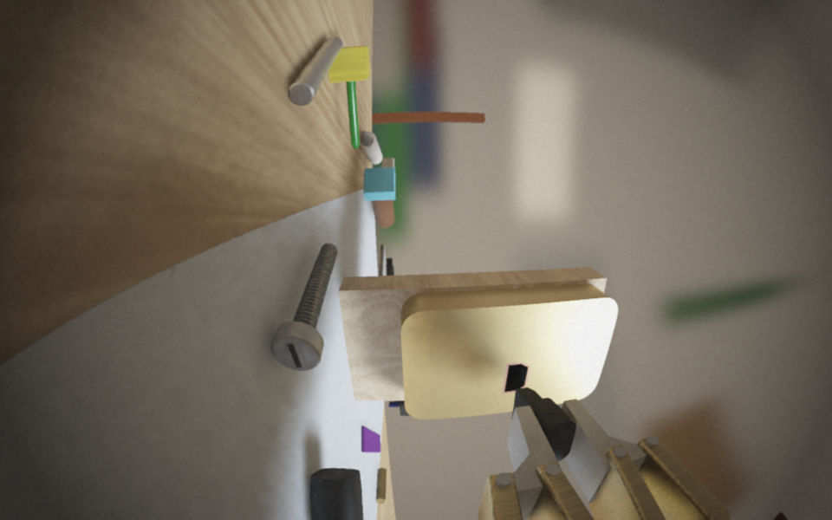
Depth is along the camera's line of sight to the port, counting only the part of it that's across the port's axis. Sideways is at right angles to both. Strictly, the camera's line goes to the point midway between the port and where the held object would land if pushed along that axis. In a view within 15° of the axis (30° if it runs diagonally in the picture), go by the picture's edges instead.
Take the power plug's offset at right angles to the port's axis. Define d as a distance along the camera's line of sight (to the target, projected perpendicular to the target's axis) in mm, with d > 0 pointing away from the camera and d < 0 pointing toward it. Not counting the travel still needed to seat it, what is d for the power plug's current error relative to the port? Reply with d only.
4

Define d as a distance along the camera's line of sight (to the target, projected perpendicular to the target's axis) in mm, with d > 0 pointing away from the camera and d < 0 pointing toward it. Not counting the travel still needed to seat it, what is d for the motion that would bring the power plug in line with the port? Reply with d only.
-4

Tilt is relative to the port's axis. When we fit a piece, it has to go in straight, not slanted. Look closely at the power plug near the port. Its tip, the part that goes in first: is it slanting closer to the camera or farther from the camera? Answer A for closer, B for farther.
B

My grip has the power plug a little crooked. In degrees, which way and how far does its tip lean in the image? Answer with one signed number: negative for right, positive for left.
11°

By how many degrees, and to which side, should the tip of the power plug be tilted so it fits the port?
11° to the right

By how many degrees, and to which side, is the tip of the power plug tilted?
11° to the left

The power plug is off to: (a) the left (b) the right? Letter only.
a
